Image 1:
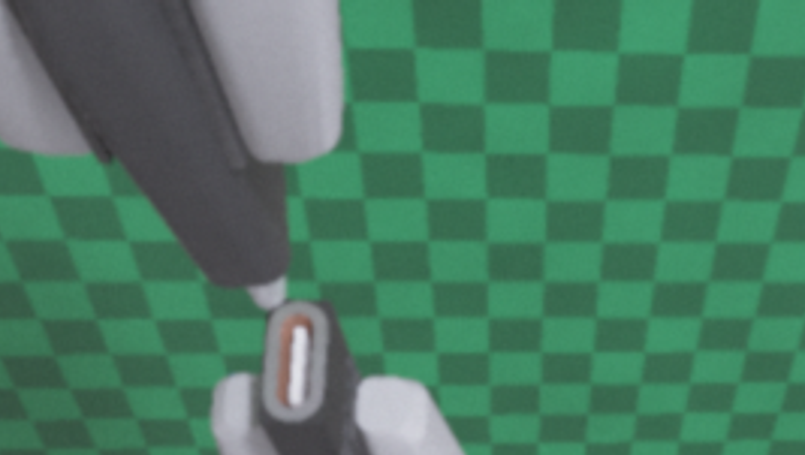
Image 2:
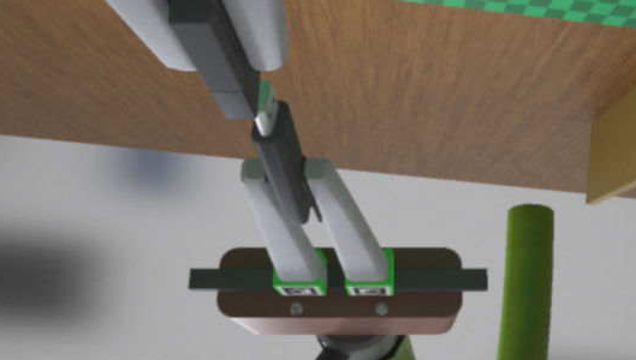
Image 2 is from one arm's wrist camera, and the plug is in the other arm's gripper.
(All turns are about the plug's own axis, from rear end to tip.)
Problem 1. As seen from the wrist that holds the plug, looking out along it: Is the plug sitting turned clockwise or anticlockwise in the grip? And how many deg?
6 degrees anticlockwise
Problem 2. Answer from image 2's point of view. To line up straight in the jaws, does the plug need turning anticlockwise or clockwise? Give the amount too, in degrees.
6 degrees anticlockwise
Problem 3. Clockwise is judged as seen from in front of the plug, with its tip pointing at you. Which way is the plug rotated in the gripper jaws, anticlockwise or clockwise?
clockwise
